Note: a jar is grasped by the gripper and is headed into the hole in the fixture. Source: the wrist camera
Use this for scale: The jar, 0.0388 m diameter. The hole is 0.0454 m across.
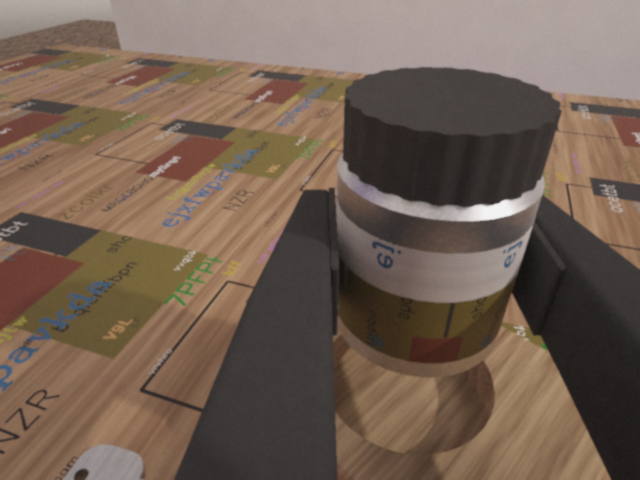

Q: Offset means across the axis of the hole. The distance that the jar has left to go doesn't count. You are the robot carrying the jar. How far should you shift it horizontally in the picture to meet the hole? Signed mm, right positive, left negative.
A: +0.7 mm

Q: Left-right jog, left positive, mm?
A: -0.7 mm
